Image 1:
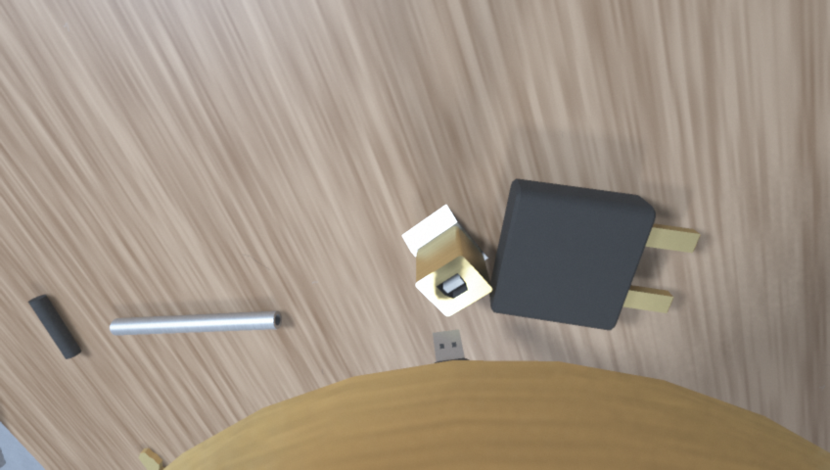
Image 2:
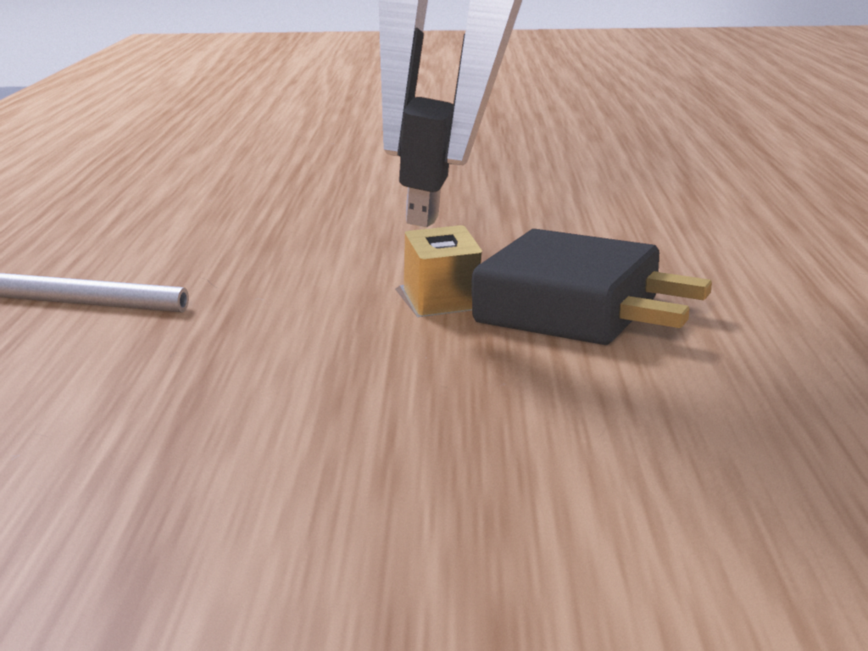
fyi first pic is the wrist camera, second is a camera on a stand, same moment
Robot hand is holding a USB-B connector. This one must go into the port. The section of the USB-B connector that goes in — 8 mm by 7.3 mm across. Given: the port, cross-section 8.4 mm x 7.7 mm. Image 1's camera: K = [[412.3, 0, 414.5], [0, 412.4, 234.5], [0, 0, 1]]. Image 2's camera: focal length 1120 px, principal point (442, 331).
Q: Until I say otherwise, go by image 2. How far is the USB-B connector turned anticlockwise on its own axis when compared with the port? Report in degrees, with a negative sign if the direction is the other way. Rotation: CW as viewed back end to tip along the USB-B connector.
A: -32.4
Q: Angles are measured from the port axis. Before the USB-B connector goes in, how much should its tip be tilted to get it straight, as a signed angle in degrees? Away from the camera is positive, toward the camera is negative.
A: -4.5°
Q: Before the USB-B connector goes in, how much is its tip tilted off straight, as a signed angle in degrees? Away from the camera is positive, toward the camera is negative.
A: +4.5°
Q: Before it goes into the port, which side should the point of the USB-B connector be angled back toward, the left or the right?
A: It should be angled back toward the right.
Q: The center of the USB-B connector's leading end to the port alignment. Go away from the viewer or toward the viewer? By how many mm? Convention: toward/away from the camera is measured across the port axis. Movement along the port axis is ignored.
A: 9.2 mm away
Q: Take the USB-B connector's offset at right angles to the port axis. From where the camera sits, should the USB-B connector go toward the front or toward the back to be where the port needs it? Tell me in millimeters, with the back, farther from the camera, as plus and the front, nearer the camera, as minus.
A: +9.2 mm
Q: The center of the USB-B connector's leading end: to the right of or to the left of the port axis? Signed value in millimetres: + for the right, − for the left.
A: -6.4
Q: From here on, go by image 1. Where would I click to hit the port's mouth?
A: (453, 287)
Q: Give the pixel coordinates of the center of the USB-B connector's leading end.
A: (446, 338)
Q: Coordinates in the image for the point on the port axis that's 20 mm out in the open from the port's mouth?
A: (459, 333)
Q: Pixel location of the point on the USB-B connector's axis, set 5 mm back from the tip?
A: (448, 351)
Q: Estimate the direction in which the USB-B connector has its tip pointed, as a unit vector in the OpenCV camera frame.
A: [-0.06, -0.57, 0.82]
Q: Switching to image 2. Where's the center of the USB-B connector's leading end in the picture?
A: (420, 219)
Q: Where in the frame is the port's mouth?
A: (442, 241)
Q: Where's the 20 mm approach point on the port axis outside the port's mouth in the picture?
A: (445, 175)
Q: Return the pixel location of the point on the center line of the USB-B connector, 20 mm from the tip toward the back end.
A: (425, 152)
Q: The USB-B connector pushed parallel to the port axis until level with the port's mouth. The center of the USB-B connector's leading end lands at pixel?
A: (419, 256)
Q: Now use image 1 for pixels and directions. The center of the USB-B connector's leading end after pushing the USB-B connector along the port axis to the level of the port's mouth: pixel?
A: (444, 313)
